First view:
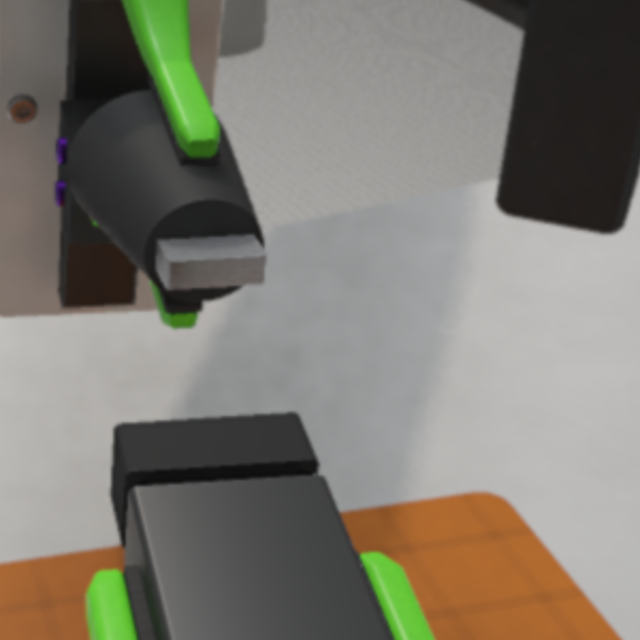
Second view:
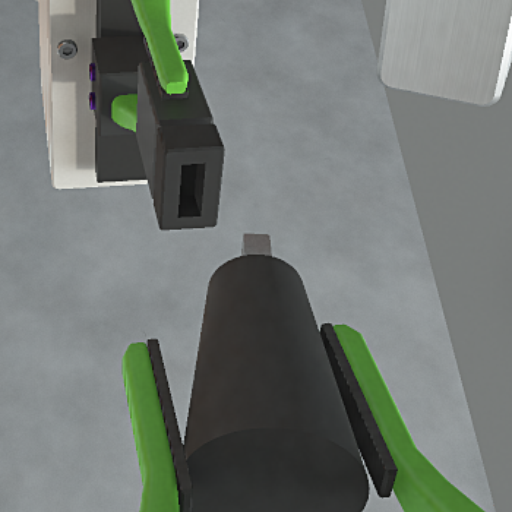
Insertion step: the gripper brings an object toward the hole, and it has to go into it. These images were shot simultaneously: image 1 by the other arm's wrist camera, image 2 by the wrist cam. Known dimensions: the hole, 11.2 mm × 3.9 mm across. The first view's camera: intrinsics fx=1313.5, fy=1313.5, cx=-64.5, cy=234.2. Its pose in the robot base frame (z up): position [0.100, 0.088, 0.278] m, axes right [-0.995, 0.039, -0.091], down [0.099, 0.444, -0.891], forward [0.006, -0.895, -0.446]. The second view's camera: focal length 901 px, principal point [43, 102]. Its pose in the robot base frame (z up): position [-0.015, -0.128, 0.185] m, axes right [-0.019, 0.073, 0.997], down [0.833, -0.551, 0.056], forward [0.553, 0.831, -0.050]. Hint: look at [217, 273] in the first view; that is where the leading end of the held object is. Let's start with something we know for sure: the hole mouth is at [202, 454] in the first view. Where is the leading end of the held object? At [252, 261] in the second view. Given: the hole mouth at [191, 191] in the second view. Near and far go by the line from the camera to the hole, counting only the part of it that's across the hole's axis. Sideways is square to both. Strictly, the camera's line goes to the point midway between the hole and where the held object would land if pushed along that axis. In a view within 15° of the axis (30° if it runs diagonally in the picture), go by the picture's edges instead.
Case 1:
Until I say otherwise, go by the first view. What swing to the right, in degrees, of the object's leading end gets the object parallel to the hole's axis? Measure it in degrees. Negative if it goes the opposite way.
-5

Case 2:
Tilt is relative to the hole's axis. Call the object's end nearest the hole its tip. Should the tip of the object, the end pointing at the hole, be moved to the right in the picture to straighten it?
No

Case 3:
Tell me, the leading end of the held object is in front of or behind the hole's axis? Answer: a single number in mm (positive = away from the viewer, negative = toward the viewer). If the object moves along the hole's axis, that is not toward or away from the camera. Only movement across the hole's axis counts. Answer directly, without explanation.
-1

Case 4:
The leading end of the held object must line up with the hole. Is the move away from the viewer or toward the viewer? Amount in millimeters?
away, 1 mm

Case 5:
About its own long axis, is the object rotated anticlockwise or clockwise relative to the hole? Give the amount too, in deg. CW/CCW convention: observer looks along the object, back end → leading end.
anticlockwise, 1°

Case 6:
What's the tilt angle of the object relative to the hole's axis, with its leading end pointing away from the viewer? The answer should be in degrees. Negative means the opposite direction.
-10

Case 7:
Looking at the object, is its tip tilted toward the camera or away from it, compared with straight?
toward

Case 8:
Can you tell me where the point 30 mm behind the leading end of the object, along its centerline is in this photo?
[156, 175]

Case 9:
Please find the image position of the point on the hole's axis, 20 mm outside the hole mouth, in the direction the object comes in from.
[161, 322]

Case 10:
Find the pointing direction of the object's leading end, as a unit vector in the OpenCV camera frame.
[0.06, 0.39, -0.92]

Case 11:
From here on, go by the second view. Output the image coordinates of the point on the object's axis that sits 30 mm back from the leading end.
[268, 453]

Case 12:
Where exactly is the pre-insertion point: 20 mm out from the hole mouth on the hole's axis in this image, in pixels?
[218, 278]

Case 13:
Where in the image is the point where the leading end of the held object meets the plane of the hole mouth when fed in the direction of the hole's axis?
[215, 157]

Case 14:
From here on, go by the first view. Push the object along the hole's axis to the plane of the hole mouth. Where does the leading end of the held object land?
[275, 422]

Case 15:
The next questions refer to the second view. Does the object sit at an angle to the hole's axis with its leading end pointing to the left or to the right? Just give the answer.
right

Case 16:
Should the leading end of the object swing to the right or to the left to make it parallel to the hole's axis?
left
